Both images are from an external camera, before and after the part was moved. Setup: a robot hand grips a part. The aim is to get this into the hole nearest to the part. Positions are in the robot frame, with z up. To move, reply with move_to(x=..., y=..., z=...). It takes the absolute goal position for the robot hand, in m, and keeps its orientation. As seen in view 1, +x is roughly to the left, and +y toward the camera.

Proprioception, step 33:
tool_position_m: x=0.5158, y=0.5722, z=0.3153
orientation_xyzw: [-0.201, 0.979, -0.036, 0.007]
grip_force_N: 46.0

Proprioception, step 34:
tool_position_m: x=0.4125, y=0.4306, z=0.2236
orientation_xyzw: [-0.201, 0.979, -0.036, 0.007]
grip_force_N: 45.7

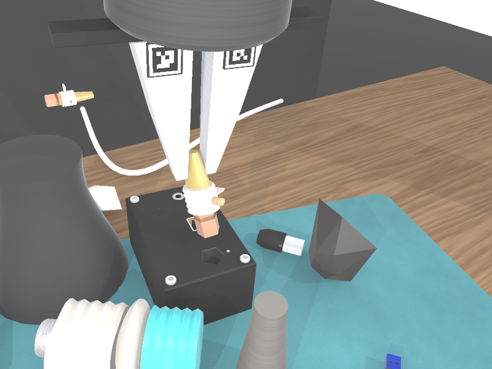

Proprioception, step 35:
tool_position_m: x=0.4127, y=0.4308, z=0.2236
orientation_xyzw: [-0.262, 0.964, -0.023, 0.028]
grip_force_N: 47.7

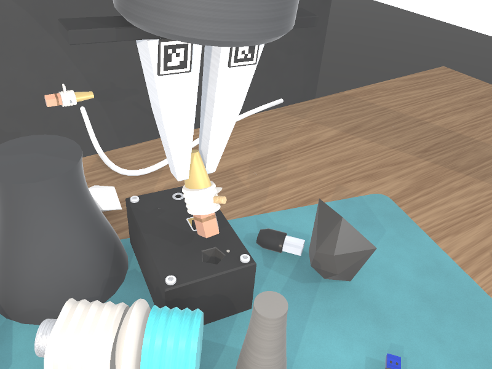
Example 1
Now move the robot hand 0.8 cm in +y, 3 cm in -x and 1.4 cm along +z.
move_to(x=0.3827, y=0.4388, z=0.2376)
